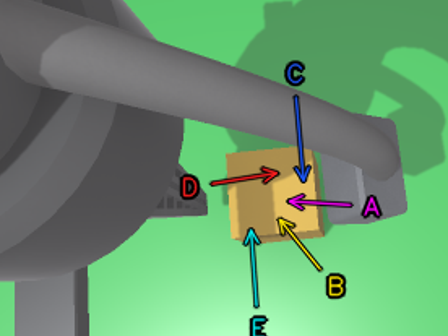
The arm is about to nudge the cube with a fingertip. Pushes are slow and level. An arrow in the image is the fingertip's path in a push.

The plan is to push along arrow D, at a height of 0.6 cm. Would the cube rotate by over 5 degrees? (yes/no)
yes
